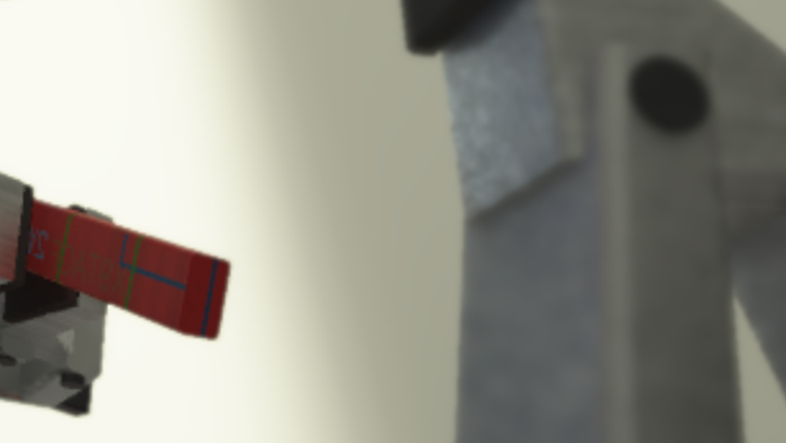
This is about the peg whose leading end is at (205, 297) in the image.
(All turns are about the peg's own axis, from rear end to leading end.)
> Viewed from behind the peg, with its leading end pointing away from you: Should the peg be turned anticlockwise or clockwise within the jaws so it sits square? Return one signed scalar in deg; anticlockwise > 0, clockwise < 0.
8
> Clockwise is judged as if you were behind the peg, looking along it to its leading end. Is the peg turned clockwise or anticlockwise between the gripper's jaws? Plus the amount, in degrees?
Clockwise, 8°
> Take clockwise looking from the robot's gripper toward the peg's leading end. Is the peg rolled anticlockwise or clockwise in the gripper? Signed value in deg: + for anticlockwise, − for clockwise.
-8
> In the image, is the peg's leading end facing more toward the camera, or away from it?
Toward
